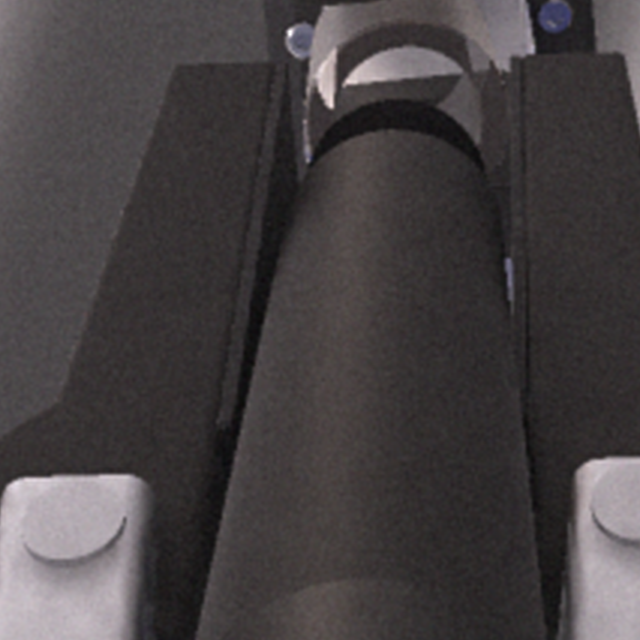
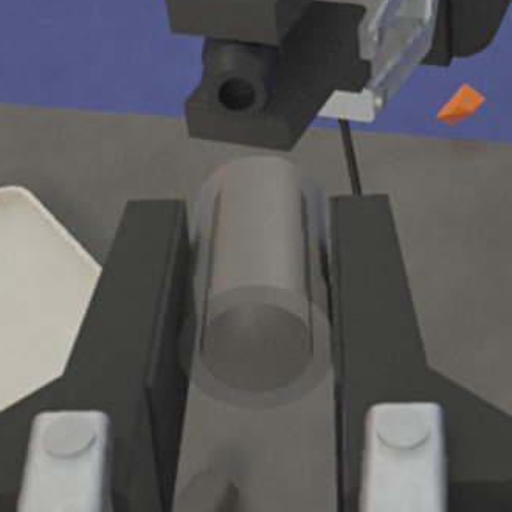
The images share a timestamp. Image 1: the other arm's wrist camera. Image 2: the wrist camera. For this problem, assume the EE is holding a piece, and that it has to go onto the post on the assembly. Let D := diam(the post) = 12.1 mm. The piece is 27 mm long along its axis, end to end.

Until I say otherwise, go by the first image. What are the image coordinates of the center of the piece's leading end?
(408, 120)
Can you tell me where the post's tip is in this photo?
(397, 174)
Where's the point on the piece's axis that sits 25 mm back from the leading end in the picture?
(401, 58)
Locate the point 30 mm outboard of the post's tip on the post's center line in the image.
(403, 66)
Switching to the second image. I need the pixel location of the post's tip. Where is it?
(236, 94)
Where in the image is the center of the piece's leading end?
(260, 210)
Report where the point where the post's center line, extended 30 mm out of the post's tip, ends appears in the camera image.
(223, 205)
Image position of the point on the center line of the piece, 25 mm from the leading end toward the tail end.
(257, 335)
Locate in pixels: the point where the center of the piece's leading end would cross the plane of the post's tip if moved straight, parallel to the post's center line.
(268, 93)
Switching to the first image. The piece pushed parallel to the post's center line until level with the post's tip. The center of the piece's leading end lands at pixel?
(403, 245)
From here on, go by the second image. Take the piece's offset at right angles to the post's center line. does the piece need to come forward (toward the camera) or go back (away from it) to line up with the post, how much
back, 0.7 mm
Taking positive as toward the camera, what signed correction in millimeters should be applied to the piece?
-0.7 mm
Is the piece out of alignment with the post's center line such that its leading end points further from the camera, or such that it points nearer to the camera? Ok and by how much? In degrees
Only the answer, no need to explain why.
further, 2°
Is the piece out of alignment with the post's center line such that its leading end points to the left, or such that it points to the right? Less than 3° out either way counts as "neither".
neither
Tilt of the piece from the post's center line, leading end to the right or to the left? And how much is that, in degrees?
left, 1°
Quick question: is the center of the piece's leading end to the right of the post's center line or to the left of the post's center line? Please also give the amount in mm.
right, 5.0 mm
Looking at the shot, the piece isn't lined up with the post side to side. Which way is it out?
Right
